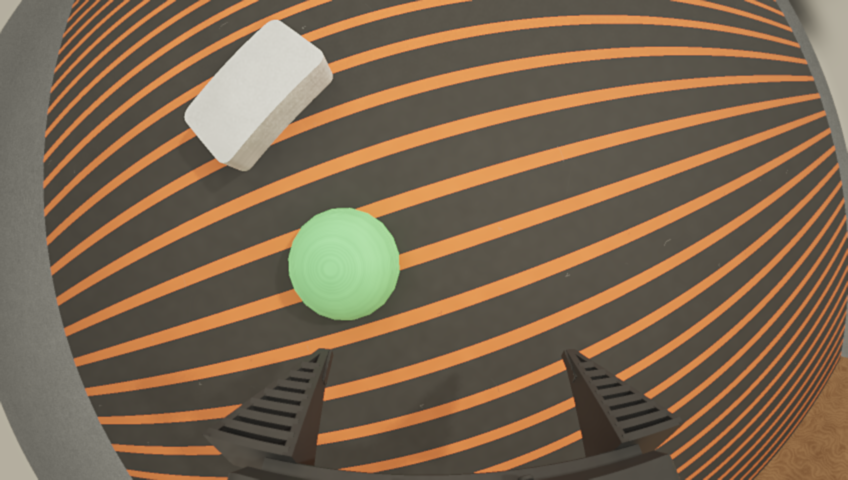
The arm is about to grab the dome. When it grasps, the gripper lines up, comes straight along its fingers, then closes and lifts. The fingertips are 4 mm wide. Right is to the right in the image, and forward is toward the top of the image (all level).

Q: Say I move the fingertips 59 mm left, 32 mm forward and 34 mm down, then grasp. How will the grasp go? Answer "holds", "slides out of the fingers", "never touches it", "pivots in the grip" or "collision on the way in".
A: slides out of the fingers

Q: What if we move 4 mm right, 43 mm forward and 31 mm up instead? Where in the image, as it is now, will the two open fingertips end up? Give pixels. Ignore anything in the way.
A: [317, 261] and [613, 268]

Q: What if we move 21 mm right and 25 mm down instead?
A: [383, 337] and [575, 334]
